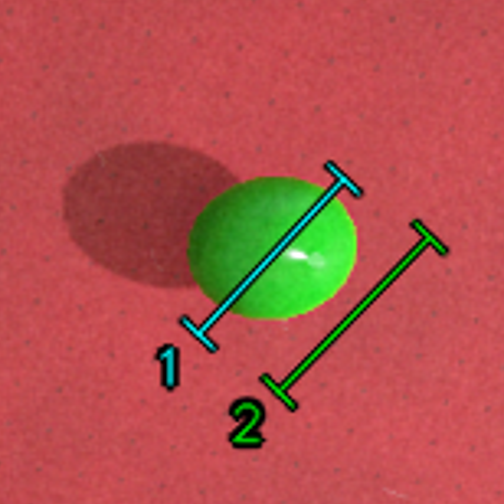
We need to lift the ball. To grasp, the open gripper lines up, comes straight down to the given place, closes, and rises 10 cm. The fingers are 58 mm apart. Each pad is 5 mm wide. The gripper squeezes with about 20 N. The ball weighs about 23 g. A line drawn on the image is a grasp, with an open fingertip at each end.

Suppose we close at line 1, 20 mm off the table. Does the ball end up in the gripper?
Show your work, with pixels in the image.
Open fingertips: (198, 334) and (343, 179)
Way in: clear.
The fingers overlap it by 22 mm from their tips.
Width at the pads: 41 mm
Once gripped, the pads press on it head-on.
Weight: about 23 g
Center of mass: (268, 248), 3 mm horizontally from the middle of where it's gripped
The pads can hold that.
Answer: Yes.
